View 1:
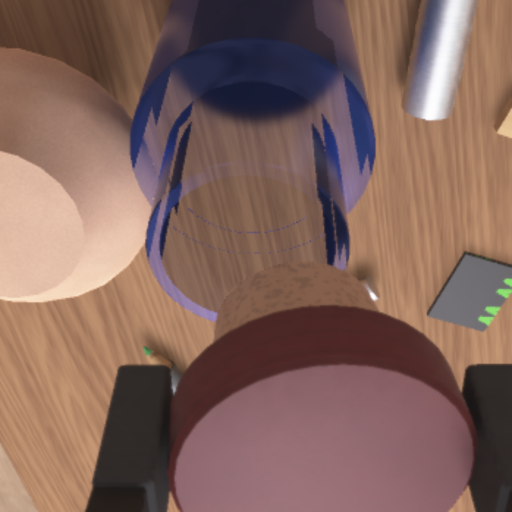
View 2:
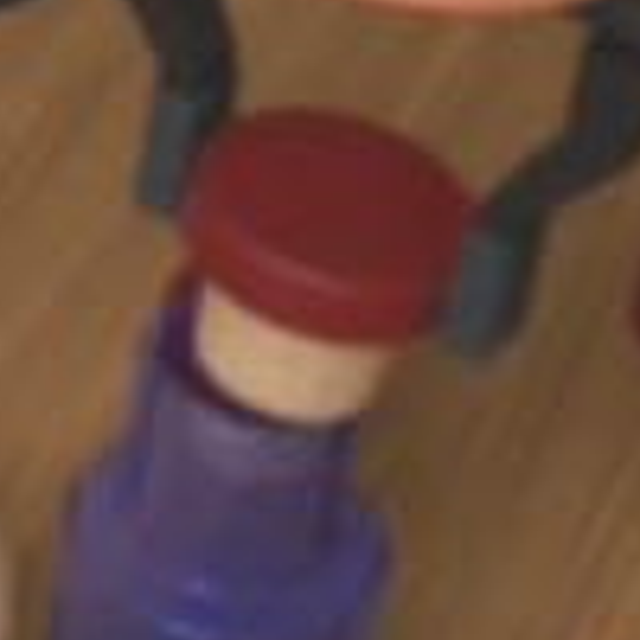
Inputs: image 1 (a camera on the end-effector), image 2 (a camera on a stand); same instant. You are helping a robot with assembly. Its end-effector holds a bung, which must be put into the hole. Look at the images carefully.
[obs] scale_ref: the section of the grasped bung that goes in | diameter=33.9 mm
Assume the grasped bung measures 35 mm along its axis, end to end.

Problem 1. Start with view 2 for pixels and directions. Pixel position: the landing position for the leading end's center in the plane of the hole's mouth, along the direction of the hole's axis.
(277, 412)
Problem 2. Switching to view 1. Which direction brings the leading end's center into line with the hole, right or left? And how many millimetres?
9.5 mm left
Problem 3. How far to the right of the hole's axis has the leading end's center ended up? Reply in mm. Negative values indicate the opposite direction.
9.5
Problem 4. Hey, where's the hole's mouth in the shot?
(247, 251)
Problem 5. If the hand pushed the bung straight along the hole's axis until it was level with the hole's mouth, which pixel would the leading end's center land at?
(294, 286)
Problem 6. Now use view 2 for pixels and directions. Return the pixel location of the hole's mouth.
(255, 362)
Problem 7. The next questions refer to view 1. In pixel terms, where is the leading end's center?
(296, 328)
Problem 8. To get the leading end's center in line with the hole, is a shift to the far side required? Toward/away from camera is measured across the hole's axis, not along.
no
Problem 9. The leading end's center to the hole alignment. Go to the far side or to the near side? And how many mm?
8.8 mm to the near side
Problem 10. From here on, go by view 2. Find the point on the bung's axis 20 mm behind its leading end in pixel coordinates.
(317, 264)
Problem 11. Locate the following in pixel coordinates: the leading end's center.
(287, 354)
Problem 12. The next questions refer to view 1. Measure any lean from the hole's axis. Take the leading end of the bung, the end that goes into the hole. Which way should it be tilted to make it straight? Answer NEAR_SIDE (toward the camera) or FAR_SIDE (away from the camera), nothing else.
NEAR_SIDE
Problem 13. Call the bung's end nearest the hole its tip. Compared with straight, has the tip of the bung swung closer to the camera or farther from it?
farther
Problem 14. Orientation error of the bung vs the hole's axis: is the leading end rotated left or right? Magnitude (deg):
6° left
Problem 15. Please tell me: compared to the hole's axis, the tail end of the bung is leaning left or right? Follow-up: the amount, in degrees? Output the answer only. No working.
6° right
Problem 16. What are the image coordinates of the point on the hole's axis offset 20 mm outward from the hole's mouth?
(243, 318)
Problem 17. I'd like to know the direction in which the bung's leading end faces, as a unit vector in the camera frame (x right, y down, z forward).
[-0.05, -0.54, 0.84]
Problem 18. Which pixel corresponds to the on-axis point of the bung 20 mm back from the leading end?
(310, 404)
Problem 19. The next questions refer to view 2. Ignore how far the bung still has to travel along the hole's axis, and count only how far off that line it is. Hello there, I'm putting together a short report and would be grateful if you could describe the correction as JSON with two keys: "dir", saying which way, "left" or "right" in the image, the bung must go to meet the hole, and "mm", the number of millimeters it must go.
{"dir": "left", "mm": 5.1}
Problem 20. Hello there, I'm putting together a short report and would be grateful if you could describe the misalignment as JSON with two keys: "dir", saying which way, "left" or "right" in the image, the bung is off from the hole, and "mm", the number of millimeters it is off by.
{"dir": "right", "mm": 5.1}
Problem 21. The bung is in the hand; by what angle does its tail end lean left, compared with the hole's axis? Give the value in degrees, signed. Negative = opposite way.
-6
